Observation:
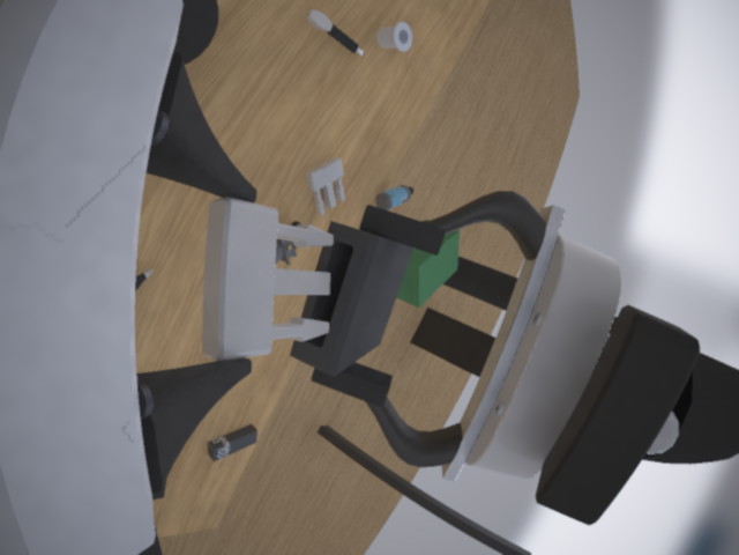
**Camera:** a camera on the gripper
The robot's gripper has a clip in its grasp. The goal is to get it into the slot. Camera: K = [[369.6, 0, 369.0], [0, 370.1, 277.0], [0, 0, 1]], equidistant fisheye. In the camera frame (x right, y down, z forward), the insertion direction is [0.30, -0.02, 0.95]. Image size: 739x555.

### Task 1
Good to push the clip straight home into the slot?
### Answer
Not yet. Tilt the clip's rear end 5 deg toward the bottom of the picture and 13 deg toward the viewer, pivoting on its leading end. Roll it 18 deg clockwise, as seen from its rear end. Move the clip 4.1 mm toward the bottom of the picture. Then push it straight in.

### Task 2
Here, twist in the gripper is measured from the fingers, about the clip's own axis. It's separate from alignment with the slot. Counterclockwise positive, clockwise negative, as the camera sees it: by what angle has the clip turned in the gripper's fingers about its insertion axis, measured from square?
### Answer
-3°

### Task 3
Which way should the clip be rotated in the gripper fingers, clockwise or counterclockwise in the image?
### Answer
Counterclockwise

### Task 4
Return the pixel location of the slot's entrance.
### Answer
[328, 295]

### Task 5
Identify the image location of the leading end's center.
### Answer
[323, 283]

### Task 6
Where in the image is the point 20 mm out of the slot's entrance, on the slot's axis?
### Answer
[300, 299]

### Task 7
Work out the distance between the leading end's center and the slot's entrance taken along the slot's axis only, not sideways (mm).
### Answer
3.1

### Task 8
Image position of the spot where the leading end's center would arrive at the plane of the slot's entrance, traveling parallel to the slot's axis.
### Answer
[327, 283]
